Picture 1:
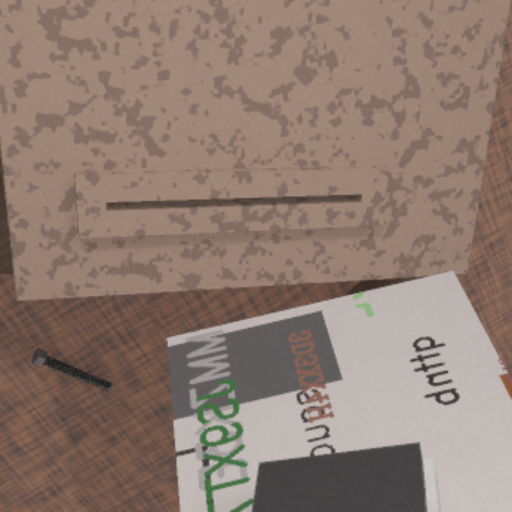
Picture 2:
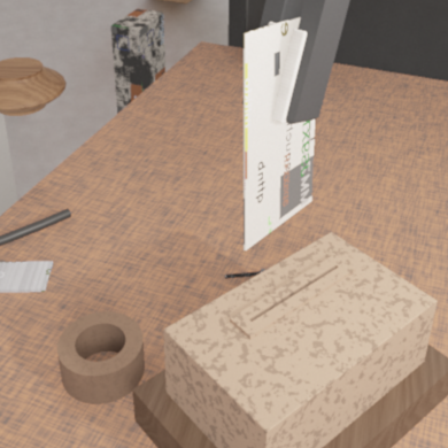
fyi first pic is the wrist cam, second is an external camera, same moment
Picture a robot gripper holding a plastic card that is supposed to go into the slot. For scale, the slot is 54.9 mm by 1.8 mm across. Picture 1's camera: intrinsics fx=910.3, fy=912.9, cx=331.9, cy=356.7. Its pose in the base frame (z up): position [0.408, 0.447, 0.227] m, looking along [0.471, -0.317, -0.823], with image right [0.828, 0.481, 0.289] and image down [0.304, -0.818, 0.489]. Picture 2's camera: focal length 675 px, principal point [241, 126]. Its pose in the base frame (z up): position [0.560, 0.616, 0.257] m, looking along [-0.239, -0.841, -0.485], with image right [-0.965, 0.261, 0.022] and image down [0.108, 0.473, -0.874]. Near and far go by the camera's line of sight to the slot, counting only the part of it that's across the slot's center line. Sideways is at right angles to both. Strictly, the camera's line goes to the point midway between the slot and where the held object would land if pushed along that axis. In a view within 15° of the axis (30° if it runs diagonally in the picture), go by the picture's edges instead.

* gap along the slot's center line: 0.0367 m
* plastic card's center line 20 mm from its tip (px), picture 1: [331, 373]
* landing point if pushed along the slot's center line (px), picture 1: [265, 230]
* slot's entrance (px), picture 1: [239, 202]
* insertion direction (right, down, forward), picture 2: [-0.02, 0.87, 0.48]
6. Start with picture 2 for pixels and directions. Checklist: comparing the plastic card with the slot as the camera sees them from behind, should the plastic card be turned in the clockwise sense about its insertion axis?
Yes
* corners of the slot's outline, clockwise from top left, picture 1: [108, 202], [359, 194], [359, 202], [109, 210]
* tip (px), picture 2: [280, 224]
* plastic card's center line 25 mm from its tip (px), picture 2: [281, 169]
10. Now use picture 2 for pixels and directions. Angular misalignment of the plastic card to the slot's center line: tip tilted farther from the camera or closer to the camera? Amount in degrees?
9° closer
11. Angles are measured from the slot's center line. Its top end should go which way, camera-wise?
Toward the camera.
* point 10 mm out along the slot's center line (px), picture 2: [297, 274]
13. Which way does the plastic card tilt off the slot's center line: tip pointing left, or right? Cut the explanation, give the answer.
right
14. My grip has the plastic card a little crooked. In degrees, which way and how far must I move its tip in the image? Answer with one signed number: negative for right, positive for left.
2°
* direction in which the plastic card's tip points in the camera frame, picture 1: [-0.19, -0.61, 0.77]
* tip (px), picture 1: [311, 305]
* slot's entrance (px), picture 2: [296, 291]
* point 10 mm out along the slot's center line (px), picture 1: [249, 219]
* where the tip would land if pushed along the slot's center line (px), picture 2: [276, 290]
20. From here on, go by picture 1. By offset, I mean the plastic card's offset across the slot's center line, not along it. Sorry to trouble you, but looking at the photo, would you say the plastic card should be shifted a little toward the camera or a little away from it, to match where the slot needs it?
toward
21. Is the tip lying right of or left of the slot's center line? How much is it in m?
0.0018 m right
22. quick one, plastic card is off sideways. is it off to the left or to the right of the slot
to the right
